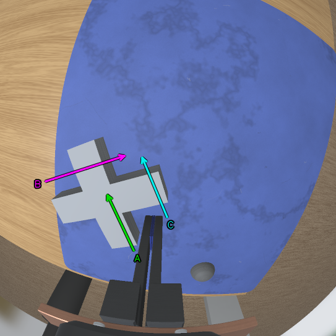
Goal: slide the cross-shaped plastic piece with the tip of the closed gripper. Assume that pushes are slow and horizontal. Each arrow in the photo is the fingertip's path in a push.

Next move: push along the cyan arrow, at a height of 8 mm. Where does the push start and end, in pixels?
From [167, 217] to [142, 157]

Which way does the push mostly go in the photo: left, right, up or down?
up

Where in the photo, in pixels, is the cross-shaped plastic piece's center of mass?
[105, 197]

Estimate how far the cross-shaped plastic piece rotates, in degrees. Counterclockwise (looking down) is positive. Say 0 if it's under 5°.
39
